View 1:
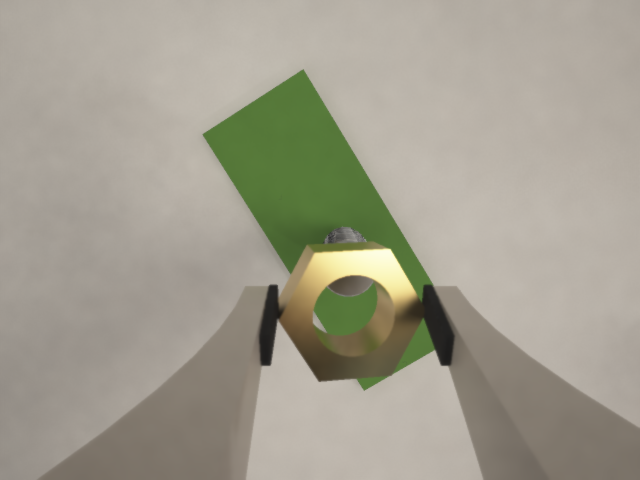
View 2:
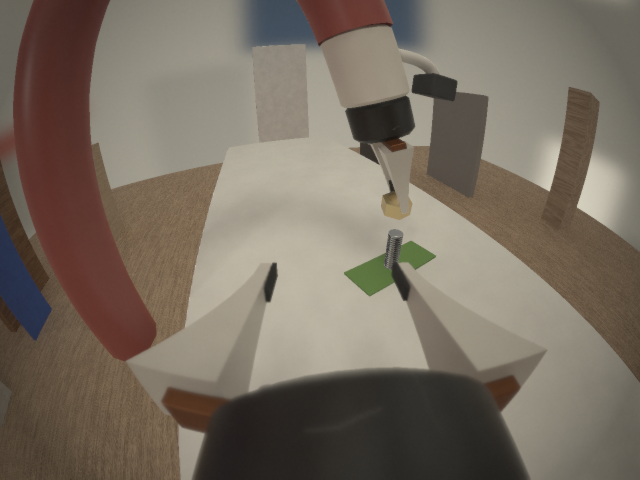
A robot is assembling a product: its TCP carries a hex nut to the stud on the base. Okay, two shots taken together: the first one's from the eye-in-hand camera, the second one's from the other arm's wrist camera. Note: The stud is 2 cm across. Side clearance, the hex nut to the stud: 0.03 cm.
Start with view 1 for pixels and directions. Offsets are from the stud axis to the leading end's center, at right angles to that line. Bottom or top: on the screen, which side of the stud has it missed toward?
bottom
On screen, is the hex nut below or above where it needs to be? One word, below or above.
below
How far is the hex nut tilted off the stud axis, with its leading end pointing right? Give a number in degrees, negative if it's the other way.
-9
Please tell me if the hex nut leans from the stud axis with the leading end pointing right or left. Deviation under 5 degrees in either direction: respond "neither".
Left
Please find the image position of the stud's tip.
[348, 269]
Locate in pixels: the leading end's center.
[341, 299]
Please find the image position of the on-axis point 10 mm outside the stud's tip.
[349, 274]
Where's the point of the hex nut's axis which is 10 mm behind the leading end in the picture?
[348, 308]
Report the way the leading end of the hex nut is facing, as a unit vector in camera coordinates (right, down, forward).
[-0.14, -0.11, 0.98]
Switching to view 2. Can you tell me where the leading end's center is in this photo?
[395, 211]
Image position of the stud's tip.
[395, 232]
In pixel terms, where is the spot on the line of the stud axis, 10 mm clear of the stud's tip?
[396, 225]
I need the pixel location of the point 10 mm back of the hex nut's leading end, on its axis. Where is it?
[396, 204]
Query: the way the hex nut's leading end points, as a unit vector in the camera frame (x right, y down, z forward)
[0.03, 0.75, 0.67]
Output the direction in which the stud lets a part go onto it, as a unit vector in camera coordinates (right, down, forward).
[0.03, 0.84, 0.54]
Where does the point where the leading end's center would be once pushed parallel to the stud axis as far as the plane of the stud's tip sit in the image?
[392, 231]
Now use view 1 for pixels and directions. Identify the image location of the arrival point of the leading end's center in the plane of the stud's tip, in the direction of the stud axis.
[339, 279]
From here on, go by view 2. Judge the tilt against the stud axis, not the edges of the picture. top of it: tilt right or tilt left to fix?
left
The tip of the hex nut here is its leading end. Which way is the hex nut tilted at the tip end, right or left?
Left
